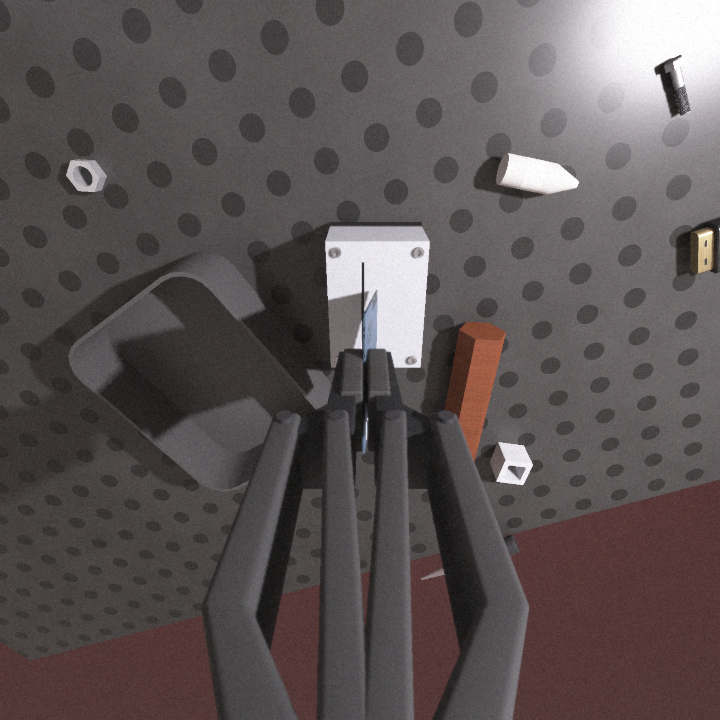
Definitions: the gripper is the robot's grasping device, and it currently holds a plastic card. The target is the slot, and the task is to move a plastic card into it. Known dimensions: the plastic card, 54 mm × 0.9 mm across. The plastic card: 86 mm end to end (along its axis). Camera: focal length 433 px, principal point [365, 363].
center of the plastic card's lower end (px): [376, 338]
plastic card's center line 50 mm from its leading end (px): [370, 361]
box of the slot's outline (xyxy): [361, 264, 364, 351]
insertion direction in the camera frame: [0.00, -0.49, 0.87]
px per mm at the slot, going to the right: 1.8
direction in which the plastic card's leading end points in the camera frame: [0.08, -0.26, 0.96]
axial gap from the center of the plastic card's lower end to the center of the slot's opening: 10.8 mm
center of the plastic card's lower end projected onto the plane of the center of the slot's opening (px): [375, 330]
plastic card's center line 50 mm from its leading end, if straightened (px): [378, 387]
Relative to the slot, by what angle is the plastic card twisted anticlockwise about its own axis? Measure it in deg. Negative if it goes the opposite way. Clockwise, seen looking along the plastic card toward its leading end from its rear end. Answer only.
0
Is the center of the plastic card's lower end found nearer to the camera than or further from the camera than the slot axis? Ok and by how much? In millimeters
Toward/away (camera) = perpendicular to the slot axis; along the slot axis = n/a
further, 12.9 mm
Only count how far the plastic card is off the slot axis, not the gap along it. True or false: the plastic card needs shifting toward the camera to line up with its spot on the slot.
True
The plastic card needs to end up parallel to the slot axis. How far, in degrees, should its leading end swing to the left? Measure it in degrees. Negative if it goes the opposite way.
4
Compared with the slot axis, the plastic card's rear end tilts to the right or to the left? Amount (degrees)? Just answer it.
left, 4 deg
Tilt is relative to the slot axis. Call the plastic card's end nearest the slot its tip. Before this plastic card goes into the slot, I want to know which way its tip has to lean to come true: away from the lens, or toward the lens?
Toward the lens
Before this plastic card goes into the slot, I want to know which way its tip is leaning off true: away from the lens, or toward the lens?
Away from the lens
